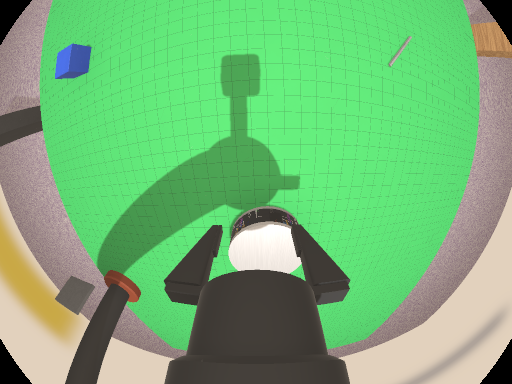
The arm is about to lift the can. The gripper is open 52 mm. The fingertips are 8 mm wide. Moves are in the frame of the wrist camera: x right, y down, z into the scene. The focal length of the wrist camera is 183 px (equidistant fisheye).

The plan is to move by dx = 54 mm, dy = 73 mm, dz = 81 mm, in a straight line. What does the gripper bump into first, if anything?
The can

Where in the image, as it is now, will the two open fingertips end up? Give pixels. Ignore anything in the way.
[278, 271] and [317, 268]
